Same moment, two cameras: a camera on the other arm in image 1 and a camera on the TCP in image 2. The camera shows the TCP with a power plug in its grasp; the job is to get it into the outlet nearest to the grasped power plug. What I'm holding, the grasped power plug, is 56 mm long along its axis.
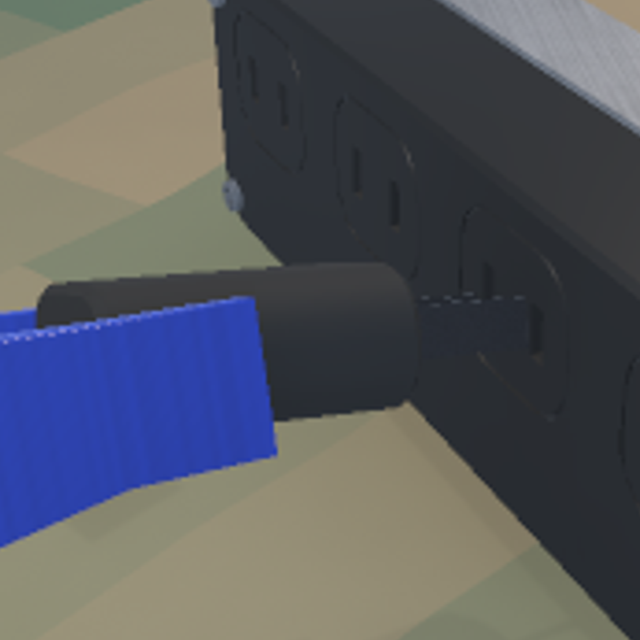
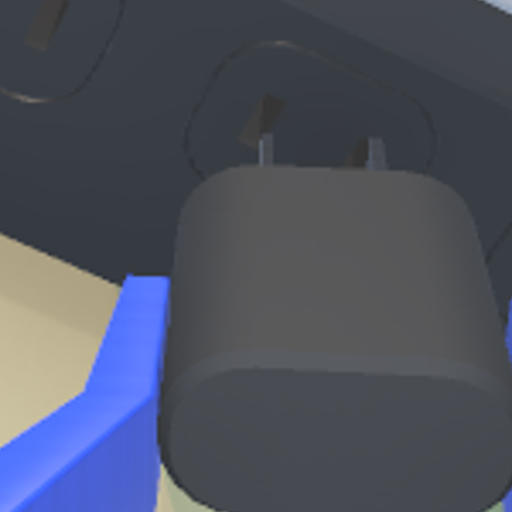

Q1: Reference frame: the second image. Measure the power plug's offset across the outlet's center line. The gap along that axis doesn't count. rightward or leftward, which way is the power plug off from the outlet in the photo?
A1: rightward
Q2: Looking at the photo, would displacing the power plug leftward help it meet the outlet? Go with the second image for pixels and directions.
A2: Yes
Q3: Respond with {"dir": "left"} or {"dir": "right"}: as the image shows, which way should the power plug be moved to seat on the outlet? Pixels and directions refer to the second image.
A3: {"dir": "left"}
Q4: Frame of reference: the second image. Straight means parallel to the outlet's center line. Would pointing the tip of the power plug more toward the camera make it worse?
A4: No
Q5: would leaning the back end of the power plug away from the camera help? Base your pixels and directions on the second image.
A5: yes
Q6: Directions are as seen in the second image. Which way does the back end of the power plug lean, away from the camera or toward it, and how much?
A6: Toward the camera, 8.6 degrees.
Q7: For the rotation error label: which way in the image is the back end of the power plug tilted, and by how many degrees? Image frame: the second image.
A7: Right, 3.1°
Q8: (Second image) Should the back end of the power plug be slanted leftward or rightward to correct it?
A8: It should be slanted leftward.
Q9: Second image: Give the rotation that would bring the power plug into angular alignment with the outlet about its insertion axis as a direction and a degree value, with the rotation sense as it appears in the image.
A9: clockwise 24.4 deg
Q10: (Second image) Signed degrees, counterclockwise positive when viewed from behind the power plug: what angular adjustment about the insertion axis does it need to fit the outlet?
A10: -24.4
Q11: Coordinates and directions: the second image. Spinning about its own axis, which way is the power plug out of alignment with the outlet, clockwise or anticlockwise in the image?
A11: It's out anticlockwise.
